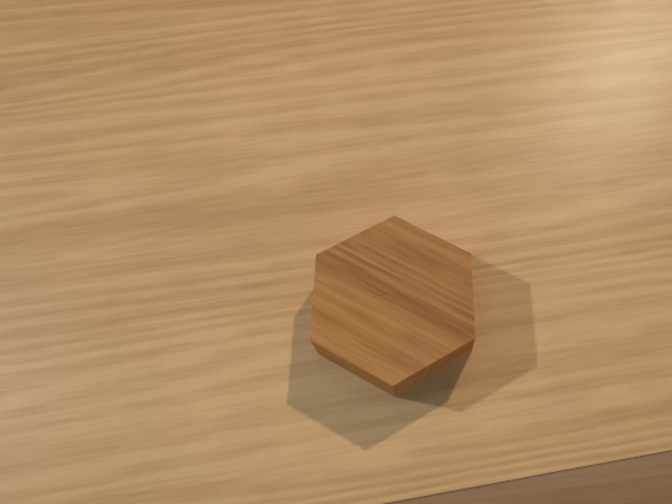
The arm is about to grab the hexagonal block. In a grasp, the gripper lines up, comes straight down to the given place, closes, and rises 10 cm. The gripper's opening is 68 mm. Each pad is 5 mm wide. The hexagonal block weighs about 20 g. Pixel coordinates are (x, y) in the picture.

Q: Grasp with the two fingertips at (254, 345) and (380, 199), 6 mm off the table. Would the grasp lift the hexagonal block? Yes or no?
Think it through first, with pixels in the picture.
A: Way in: clear.
The fingers overlap it by 9 mm from their tips.
They meet a corner or a slope.
That's too steep for friction to hold.
Answer: No
